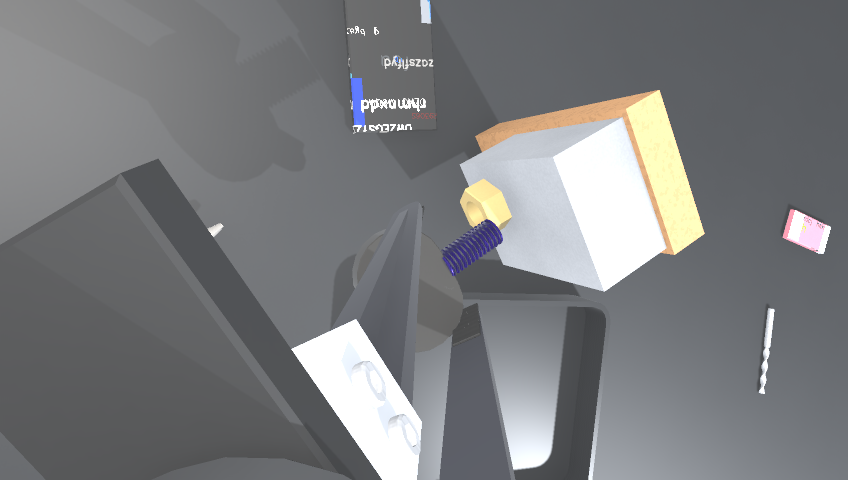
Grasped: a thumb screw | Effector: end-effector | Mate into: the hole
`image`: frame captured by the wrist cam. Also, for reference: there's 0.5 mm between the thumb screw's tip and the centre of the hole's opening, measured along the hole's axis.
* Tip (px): (494, 230)
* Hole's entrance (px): (475, 214)
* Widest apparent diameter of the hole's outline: 29 px
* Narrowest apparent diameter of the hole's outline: 12 px
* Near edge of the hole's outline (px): (480, 211)
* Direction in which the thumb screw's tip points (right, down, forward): [0.80, -0.54, 0.26]
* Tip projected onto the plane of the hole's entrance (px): (495, 230)
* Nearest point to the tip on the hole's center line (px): (474, 215)
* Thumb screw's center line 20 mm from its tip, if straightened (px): (445, 259)
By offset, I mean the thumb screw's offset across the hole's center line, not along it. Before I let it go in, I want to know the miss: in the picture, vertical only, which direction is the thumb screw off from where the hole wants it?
Down
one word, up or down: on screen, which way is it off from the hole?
down
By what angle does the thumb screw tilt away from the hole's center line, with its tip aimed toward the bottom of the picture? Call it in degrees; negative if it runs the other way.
-3.6
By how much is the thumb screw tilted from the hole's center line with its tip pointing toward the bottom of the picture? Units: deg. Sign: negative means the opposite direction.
-3.6
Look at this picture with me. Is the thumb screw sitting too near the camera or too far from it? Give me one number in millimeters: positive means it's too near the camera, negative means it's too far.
+7.7 mm
